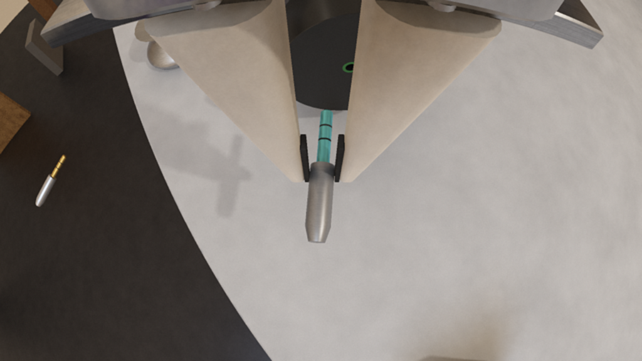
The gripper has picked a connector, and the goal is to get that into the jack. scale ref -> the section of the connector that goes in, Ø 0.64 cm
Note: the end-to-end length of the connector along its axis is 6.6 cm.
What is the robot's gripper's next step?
Swing the connector's rear end 10 deg right and 3 deg away from the camera, pivoting on its tip. Shift the connector 17.1 mm right and 7.9 mm away from the camera. Then guide it straight in.
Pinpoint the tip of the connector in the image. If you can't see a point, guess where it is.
(326,111)
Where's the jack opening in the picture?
(350,67)
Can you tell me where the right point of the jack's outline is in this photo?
(356,66)
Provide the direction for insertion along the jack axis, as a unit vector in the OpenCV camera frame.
[-0.11, -0.95, 0.29]
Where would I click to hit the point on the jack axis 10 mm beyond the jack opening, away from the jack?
(353,80)
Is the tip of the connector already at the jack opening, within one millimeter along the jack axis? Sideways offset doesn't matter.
No
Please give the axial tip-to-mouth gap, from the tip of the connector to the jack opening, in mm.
32.2 mm
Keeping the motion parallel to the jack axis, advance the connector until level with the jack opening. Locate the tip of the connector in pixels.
(320,63)
